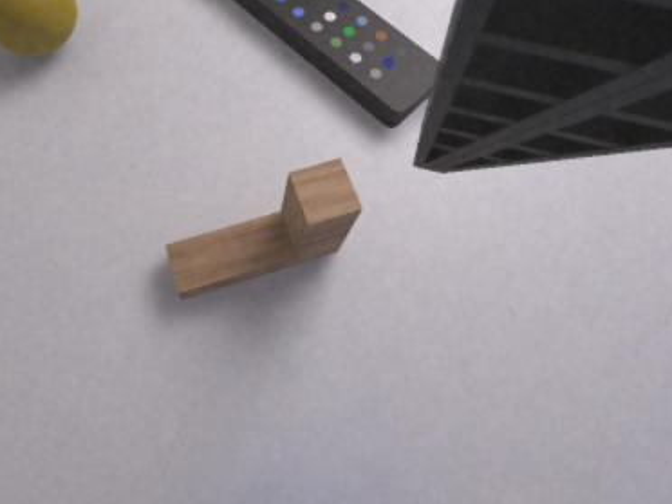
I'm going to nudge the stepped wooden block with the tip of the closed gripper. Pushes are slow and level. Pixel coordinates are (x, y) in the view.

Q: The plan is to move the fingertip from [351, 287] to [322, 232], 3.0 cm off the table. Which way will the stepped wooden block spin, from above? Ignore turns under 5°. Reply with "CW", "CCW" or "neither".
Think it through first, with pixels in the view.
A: In the view, it goes mostly up.
The center of mass is at [281, 232]. Projected to the push's height, it's at [282, 227].
The push's line passes right of the center of mass.
Pushing up, right of the center of mass, turns it counterclockwise.
Answer: CCW
